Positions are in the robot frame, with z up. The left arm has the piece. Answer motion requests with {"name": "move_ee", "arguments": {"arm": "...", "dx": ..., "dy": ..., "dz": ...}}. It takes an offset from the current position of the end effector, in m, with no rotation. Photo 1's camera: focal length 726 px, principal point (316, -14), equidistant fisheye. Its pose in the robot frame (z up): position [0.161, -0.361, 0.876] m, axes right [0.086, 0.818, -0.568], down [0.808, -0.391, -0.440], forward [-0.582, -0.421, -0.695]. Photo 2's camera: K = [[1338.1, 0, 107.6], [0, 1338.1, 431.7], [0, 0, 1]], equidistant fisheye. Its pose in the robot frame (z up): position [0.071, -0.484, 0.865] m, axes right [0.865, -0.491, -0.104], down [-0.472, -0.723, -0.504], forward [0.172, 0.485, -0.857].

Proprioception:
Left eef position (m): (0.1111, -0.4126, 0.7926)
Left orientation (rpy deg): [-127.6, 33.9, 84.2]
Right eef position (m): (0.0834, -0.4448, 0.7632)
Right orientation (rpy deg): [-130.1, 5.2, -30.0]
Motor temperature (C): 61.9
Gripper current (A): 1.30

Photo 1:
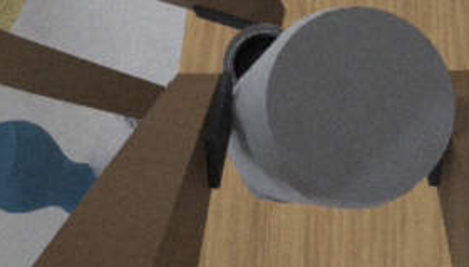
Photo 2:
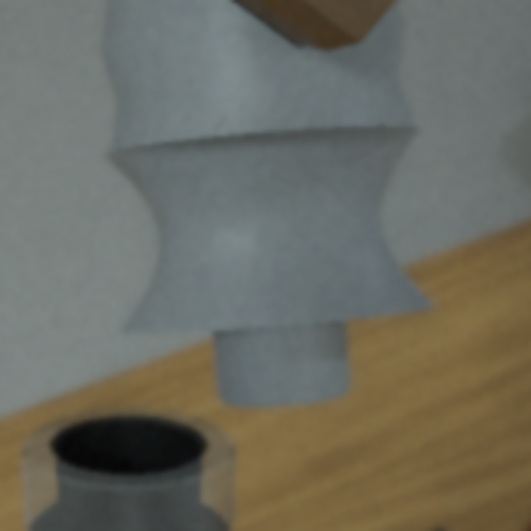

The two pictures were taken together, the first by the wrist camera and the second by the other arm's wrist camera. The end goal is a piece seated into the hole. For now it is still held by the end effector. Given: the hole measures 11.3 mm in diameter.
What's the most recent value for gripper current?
1.30 A
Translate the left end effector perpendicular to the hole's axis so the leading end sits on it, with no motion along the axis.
{"name": "move_ee", "arguments": {"arm": "left", "dx": -0.0132, "dy": 0.0016, "dz": 0.0052}}
